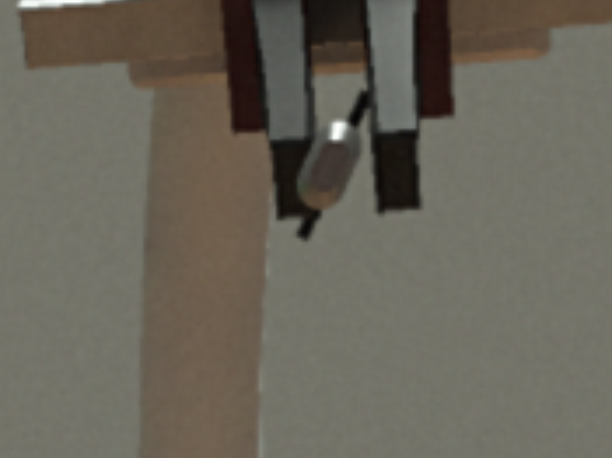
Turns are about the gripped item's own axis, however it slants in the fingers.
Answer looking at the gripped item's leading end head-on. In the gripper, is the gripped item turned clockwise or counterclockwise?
Clockwise
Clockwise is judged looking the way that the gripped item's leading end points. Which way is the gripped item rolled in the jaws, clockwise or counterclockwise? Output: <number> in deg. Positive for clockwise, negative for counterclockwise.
-28
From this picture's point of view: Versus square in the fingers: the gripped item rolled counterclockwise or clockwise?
Clockwise
